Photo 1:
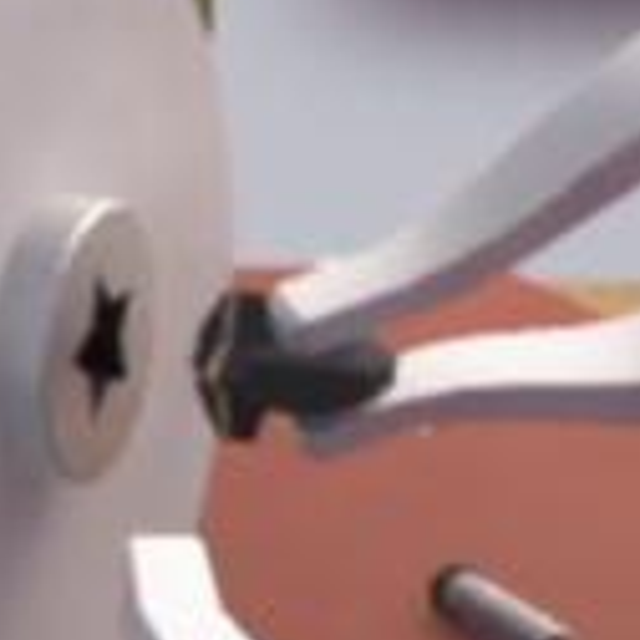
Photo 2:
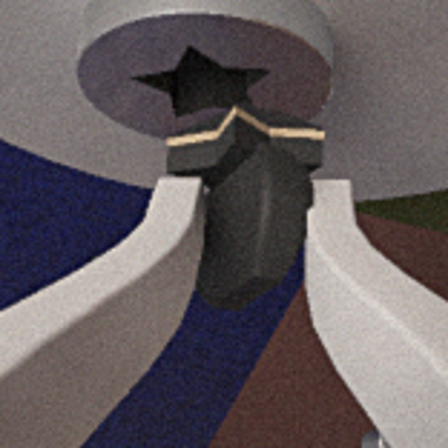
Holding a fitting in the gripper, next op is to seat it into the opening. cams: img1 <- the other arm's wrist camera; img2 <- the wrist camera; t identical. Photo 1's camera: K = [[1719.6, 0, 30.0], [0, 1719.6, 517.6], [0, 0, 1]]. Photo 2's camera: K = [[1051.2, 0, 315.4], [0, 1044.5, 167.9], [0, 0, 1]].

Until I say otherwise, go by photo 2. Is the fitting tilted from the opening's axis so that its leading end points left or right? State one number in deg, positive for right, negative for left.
0

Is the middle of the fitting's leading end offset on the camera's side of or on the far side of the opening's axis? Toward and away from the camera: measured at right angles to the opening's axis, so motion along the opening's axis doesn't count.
camera's side

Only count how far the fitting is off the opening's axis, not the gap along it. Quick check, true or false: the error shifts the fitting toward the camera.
True
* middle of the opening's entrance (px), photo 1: (104, 345)
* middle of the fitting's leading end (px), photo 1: (199, 356)
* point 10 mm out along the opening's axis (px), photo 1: (162, 352)
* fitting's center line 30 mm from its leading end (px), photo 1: (378, 378)
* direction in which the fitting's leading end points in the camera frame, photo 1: [-0.90, -0.15, 0.40]
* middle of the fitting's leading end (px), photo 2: (250, 116)
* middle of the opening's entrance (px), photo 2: (205, 86)
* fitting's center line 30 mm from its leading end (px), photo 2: (245, 287)
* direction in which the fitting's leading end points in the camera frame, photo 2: [0.00, -0.89, 0.46]
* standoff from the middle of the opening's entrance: 11.8 mm
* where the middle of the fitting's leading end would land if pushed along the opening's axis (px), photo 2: (252, 56)
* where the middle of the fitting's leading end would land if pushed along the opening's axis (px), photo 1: (133, 348)
